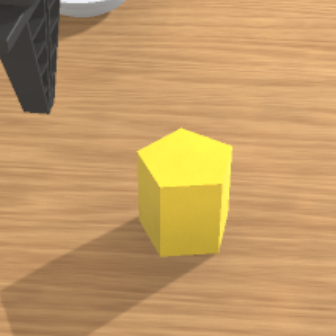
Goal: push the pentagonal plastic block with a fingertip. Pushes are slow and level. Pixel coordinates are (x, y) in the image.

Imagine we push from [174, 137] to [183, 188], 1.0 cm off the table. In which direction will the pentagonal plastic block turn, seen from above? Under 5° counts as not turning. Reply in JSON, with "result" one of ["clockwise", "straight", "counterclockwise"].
{"result": "straight"}

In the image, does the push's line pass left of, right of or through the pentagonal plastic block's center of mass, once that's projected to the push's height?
Through it

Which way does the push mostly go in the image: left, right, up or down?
down
